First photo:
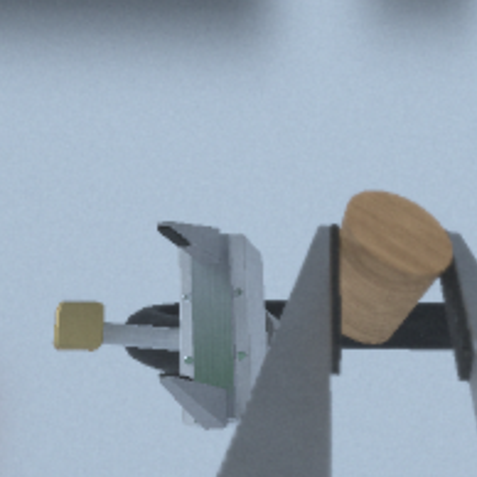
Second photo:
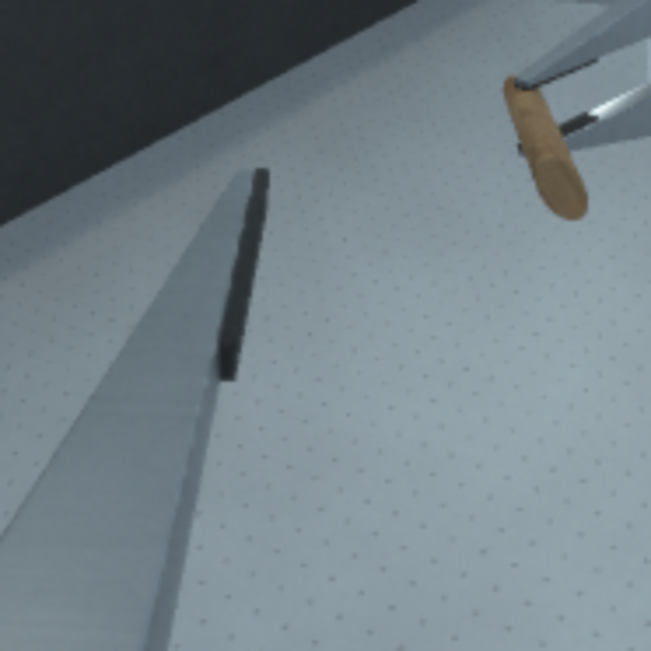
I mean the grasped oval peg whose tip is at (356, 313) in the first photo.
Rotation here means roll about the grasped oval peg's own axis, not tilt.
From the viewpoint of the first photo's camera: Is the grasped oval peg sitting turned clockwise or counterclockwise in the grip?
clockwise
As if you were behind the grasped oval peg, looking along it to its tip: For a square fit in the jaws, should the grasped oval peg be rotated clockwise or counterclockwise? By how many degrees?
29 degrees counterclockwise
